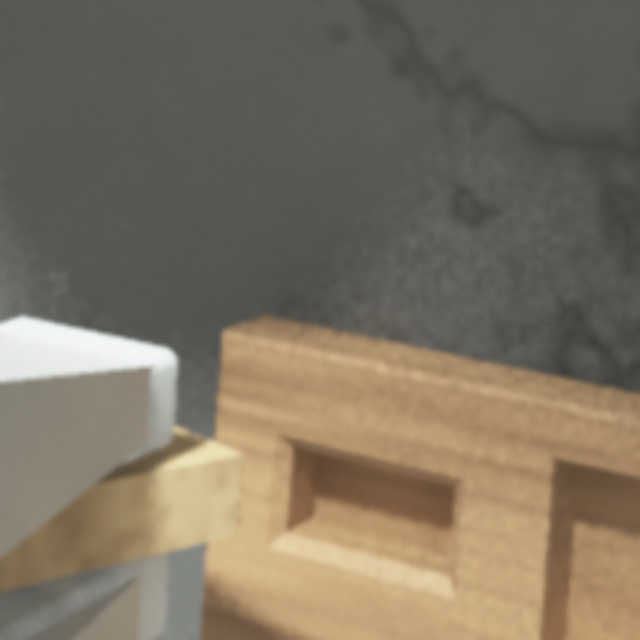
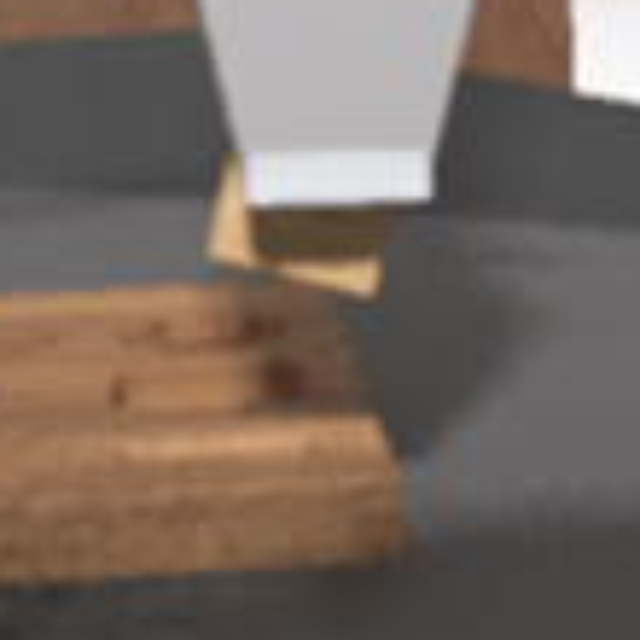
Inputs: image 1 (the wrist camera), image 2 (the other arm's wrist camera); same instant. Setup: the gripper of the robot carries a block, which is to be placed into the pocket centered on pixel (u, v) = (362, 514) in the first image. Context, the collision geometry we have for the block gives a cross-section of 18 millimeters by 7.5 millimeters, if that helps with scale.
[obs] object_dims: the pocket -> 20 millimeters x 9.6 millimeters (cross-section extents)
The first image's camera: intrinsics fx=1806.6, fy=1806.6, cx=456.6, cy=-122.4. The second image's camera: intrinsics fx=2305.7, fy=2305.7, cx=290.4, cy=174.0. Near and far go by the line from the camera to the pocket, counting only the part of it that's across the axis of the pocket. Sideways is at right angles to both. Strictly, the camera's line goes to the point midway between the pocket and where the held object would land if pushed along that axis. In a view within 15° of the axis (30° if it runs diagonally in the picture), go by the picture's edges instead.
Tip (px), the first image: [187, 467]
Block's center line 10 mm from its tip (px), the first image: [103, 484]
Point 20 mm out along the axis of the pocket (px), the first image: [262, 573]
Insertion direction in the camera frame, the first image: [0.44, 0.03, 0.90]
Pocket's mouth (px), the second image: [216, 450]
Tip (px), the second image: [286, 275]
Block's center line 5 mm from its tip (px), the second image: [297, 232]
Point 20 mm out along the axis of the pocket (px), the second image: [207, 278]
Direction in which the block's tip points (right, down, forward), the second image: [-0.25, 0.96, 0.14]
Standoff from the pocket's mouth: 21.3 mm
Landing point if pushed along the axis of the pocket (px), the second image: [295, 465]
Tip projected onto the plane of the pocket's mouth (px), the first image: [300, 416]

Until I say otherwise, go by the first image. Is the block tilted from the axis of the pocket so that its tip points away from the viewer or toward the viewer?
Toward

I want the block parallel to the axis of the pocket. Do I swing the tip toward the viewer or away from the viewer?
Away

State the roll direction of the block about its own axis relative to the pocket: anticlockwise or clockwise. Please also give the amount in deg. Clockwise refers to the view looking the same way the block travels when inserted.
1° anticlockwise

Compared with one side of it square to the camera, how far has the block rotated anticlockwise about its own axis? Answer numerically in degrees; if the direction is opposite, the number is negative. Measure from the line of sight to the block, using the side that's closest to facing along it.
-22

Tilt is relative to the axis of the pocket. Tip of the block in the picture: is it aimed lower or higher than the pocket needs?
lower

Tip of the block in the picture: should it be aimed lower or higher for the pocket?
higher

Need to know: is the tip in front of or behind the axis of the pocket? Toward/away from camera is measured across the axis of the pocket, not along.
Behind

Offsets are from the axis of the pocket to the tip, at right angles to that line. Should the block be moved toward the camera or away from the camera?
toward the camera

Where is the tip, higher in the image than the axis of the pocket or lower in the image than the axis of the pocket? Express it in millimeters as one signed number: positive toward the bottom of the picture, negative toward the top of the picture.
-12.0

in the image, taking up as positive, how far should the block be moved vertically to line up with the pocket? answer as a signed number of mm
-12.0 mm
